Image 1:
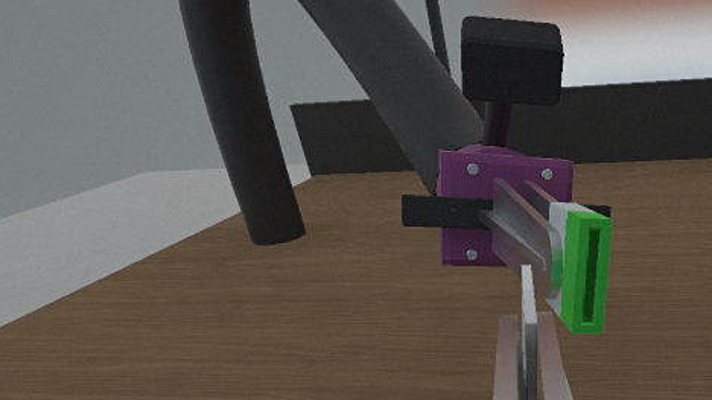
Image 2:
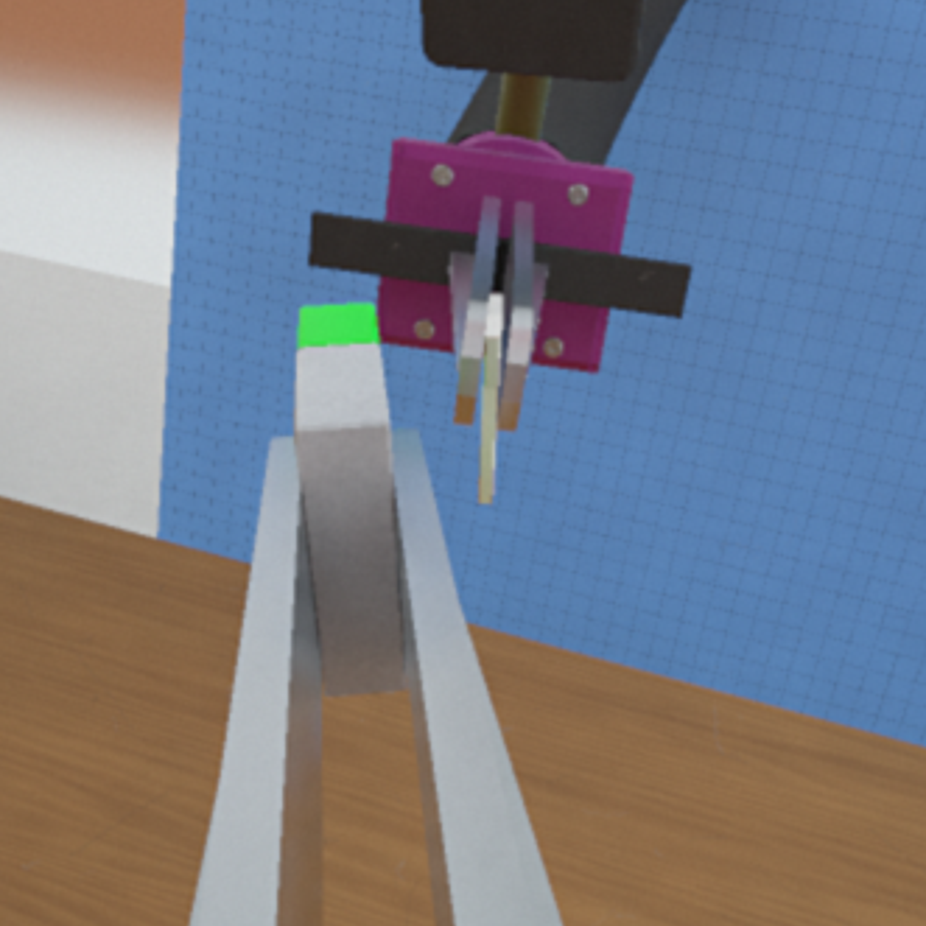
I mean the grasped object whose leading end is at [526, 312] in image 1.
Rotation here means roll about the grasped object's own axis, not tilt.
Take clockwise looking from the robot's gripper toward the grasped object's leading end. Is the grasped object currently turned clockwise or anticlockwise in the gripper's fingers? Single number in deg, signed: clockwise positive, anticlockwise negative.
+5
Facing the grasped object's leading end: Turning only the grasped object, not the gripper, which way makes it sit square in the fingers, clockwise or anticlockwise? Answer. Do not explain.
clockwise
